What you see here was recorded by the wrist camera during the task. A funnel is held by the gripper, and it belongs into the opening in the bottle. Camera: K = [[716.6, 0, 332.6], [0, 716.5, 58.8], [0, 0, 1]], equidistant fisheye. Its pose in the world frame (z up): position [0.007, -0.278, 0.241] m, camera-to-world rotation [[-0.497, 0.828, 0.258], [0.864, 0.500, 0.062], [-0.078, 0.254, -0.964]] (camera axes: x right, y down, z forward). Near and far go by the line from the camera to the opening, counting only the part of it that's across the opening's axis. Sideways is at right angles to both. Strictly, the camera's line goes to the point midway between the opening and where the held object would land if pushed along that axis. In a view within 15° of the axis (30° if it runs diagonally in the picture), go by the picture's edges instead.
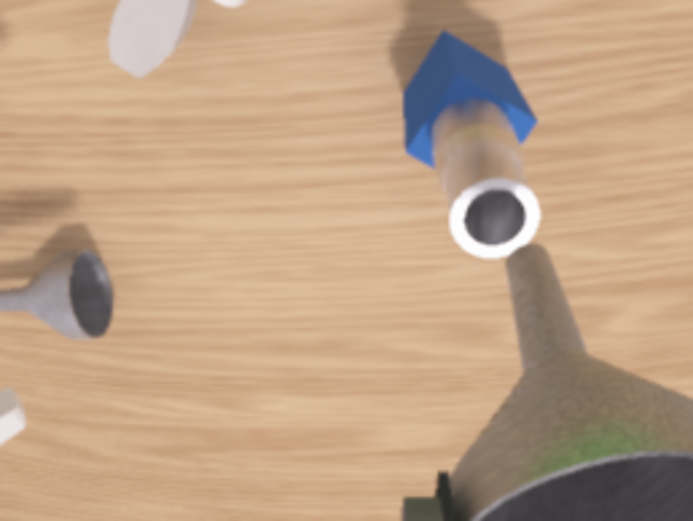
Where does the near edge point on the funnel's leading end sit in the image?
(522, 244)

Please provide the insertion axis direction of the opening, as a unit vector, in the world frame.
[0.00, 0.00, -1.00]

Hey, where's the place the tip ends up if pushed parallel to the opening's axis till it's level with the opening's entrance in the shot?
(509, 207)

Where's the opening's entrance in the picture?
(495, 218)

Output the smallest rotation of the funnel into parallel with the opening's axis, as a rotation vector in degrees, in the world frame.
[2, -3, 0]

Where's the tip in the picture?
(527, 261)

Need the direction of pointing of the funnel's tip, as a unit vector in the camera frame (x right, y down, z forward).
[0.07, -0.31, 0.95]

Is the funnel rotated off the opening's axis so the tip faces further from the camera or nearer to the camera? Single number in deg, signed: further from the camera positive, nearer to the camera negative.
-3

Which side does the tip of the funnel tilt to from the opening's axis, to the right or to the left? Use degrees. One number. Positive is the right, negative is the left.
1

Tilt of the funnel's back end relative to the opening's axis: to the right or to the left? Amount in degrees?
Left, 1°

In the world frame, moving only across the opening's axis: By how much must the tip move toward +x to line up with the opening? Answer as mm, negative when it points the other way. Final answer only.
4

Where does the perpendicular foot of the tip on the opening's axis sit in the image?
(510, 274)

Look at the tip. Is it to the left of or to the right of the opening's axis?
Right

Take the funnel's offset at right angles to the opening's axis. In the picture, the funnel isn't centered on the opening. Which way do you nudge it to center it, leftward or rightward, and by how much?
Leftward, 4 mm
